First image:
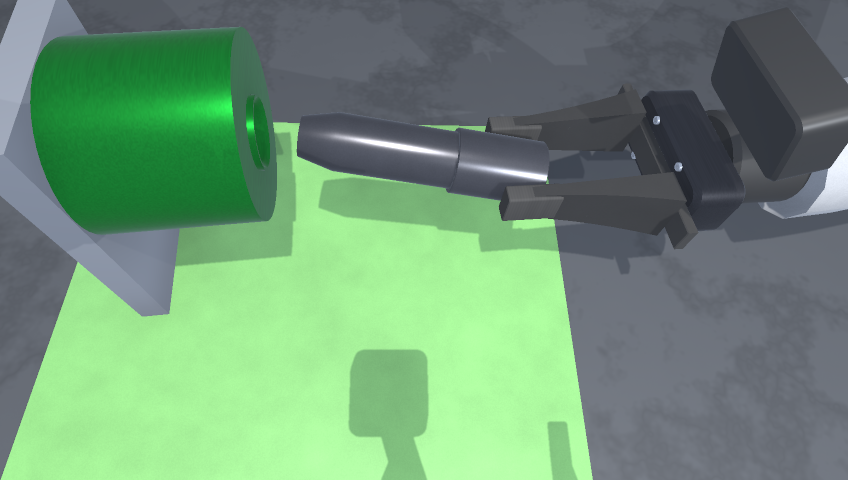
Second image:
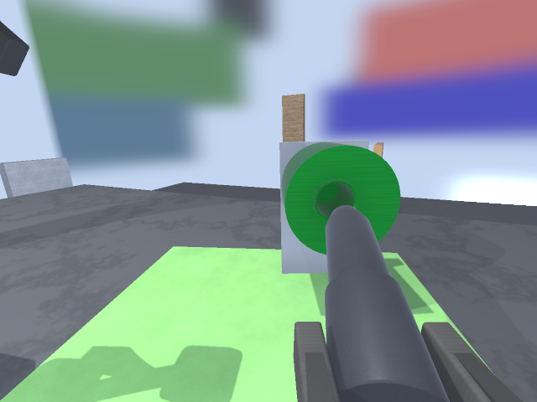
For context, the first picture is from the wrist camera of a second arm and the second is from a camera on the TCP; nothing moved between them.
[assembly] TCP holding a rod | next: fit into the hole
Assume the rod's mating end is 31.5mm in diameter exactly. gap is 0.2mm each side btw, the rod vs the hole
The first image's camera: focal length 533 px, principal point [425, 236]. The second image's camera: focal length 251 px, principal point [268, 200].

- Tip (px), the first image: [300, 136]
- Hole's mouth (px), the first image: [262, 132]
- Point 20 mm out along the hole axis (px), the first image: [302, 129]
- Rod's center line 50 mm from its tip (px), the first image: [393, 150]
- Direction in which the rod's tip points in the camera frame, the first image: [-0.98, -0.13, -0.14]
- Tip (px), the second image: [345, 217]
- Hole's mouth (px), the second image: [336, 201]
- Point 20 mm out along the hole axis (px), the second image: [342, 208]
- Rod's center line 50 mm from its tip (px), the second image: [353, 256]
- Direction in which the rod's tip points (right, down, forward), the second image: [0.17, -0.41, 0.90]
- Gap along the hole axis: 17.7 mm
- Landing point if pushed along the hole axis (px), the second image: [339, 211]
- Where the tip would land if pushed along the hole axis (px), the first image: [266, 138]
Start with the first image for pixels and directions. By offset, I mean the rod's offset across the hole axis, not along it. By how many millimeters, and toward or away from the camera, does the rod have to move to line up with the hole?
8.1 mm toward the camera.
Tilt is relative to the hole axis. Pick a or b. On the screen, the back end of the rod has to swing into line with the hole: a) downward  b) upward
b
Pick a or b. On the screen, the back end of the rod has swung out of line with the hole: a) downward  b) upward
a
